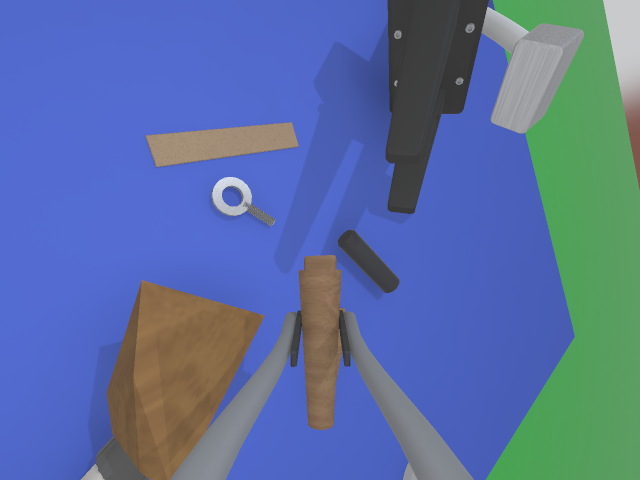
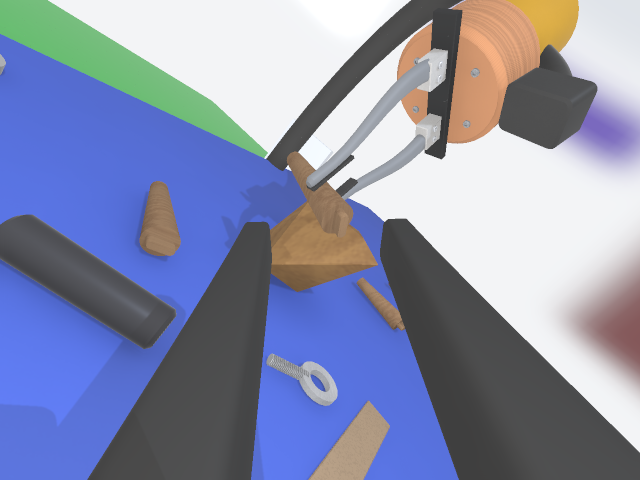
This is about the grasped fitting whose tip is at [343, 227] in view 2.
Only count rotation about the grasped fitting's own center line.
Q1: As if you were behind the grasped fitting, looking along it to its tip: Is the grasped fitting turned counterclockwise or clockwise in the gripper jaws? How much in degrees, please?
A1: 18° counterclockwise
